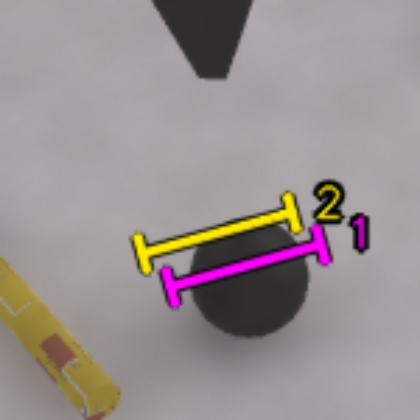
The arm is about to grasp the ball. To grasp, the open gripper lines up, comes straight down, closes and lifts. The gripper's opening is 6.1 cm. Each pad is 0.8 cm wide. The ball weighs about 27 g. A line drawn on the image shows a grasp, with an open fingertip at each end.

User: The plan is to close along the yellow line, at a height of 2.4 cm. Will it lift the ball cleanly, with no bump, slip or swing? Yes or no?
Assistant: No
